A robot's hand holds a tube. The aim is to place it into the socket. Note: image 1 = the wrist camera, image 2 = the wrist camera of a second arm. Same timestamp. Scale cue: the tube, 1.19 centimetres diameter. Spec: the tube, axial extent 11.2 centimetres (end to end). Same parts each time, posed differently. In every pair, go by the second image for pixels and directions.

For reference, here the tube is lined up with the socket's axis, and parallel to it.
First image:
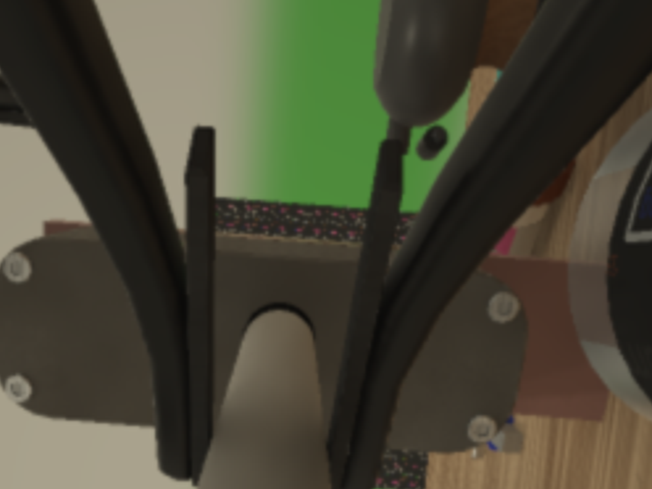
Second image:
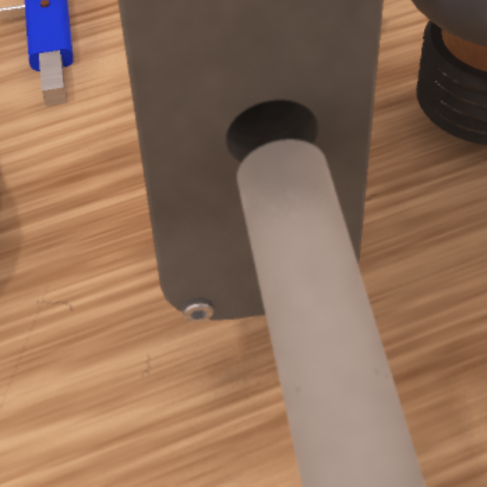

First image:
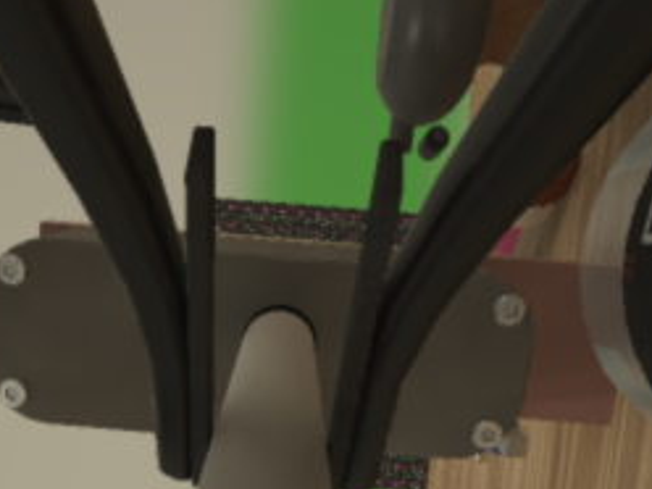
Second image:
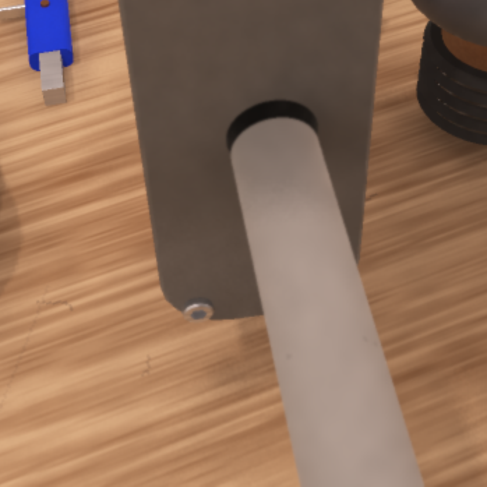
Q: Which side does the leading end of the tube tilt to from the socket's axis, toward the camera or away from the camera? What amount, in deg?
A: 0 degrees
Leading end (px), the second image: (274, 150)
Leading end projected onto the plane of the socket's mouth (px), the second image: (270, 134)
